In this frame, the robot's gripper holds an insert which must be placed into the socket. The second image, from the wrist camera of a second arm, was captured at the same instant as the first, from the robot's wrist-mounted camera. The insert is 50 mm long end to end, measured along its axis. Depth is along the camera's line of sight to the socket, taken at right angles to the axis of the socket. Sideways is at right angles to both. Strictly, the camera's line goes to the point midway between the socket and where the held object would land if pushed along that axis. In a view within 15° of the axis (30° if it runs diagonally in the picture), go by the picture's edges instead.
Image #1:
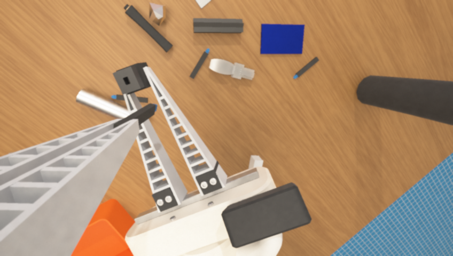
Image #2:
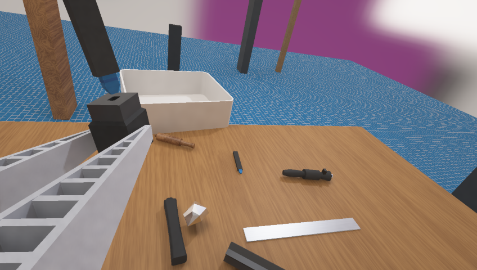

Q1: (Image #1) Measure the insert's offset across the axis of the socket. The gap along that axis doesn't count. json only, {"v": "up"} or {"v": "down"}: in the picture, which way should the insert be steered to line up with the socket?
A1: {"v": "up"}
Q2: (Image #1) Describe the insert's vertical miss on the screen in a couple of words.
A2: Too far down
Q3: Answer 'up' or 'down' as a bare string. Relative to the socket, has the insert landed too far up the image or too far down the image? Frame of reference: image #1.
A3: down
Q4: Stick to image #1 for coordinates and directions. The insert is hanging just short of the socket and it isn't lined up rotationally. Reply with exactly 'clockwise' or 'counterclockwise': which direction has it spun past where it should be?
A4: clockwise
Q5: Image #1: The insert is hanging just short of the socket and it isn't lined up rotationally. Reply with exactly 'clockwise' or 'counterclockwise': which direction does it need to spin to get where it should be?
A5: counterclockwise
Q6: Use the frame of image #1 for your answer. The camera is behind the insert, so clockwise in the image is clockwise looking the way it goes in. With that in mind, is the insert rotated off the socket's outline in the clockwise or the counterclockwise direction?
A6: It's rotated off in the clockwise direction.
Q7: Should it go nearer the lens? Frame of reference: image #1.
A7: No
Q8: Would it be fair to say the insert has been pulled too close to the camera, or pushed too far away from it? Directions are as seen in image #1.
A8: pulled
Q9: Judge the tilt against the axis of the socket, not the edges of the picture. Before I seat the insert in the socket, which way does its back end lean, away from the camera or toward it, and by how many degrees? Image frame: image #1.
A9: Away from the camera, by 4 degrees.
